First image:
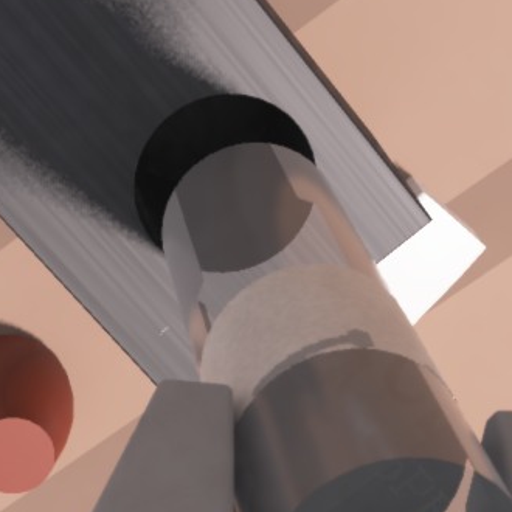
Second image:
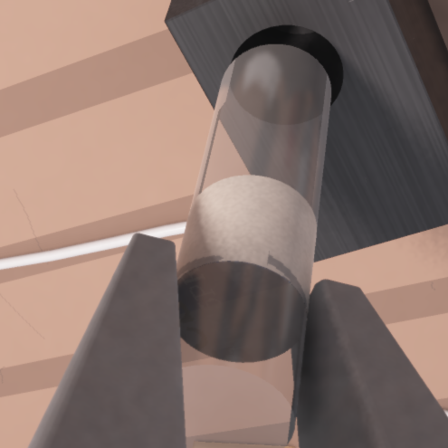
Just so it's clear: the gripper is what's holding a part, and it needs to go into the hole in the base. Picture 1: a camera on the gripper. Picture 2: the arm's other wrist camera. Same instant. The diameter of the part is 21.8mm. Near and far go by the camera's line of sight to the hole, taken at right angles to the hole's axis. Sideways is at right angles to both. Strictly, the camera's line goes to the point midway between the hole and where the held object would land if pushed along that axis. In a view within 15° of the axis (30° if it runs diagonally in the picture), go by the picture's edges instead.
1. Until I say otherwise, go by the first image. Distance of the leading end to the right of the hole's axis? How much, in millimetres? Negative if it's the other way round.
0.7
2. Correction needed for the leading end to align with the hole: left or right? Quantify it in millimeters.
0.7 mm left
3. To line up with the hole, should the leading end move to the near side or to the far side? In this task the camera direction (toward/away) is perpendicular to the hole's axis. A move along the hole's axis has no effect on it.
near side
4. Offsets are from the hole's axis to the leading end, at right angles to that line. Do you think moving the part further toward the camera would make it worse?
No
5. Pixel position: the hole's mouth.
x=225, y=185
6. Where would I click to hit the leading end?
x=249, y=227
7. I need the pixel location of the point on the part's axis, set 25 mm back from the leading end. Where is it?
x=280, y=301
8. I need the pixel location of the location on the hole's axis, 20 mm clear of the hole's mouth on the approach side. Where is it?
x=246, y=237
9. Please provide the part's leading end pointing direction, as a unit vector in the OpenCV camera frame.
[-0.04, -0.48, 0.87]
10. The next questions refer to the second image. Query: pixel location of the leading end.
x=275, y=91
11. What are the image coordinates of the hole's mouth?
x=285, y=76
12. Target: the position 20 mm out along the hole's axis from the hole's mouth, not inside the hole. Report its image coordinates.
x=276, y=131
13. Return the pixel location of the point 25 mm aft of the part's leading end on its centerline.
x=262, y=164
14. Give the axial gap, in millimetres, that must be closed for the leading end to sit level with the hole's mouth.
9.9 mm
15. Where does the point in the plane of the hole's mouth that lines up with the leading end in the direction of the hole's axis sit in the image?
x=280, y=65
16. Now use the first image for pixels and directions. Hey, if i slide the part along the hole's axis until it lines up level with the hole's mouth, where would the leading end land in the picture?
x=239, y=202
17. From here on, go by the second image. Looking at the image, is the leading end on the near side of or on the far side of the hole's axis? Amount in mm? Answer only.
2.5 mm to the near side
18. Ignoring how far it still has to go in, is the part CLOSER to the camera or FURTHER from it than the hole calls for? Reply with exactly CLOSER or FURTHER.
CLOSER
